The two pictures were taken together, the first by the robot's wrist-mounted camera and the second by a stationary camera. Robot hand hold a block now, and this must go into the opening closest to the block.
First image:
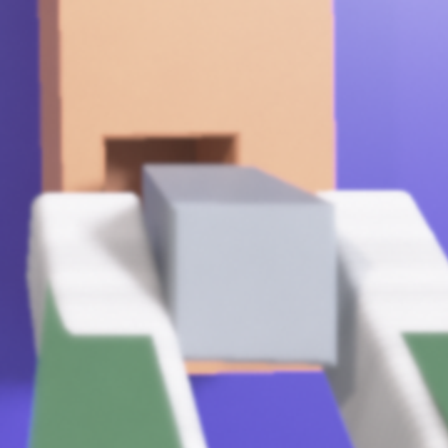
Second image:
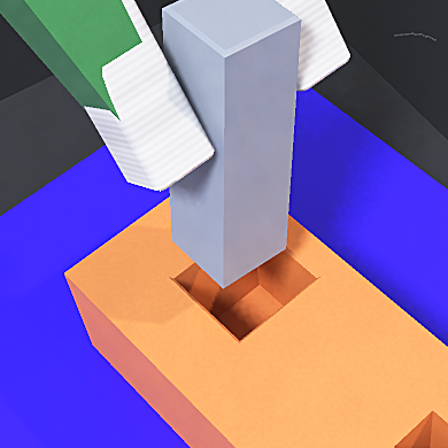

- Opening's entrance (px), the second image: [244, 276]
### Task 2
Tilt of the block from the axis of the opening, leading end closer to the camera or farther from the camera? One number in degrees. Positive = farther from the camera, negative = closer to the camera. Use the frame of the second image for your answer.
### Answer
-5
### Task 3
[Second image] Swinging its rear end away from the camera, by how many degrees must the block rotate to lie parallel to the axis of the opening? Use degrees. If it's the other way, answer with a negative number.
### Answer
-5
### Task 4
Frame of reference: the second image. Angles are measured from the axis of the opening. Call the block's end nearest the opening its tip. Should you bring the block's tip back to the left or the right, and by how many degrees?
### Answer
The right, 7°
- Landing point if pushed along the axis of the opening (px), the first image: [180, 211]
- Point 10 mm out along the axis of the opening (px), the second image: [239, 245]
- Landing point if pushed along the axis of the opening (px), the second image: [234, 276]
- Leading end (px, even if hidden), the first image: [197, 218]
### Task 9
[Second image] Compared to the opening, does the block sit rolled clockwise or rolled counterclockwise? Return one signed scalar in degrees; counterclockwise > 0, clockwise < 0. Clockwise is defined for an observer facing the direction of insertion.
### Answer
-1
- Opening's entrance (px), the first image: [171, 202]
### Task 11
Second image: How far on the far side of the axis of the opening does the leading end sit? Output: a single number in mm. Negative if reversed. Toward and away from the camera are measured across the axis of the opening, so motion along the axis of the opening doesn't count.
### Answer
0
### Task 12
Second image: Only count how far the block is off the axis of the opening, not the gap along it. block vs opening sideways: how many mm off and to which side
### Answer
2 mm, left
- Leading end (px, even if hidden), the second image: [228, 246]
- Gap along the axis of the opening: 10 mm
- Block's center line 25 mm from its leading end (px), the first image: [218, 243]
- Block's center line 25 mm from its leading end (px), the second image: [230, 146]
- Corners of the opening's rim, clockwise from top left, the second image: [173, 276], [249, 218], [316, 276], [239, 339]
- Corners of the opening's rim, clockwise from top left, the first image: [104, 138], [236, 135], [238, 266], [106, 269]
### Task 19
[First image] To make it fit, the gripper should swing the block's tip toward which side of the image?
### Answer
Left
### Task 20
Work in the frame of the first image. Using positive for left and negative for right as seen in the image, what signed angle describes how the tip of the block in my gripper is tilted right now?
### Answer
-9°
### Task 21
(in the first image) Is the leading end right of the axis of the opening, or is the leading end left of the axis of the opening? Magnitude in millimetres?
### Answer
1 mm right
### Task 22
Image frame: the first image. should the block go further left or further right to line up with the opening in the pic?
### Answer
further left
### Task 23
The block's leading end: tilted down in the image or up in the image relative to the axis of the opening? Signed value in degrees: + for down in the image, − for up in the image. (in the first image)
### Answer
0
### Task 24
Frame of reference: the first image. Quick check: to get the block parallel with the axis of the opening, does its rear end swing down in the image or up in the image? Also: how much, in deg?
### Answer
0°
